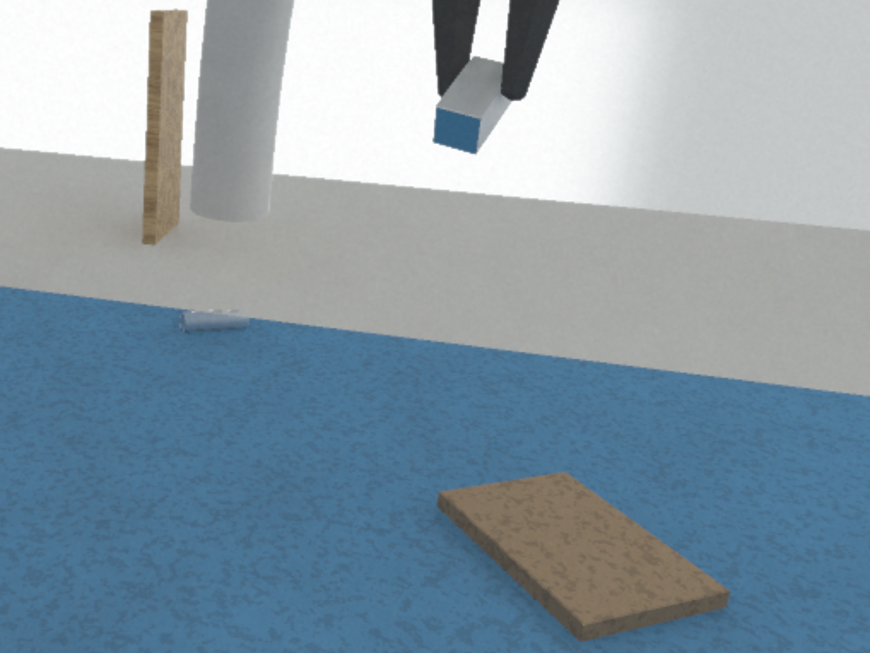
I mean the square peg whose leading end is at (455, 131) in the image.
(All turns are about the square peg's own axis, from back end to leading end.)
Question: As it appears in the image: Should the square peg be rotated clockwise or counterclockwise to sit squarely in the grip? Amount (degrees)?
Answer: 22 degrees counterclockwise
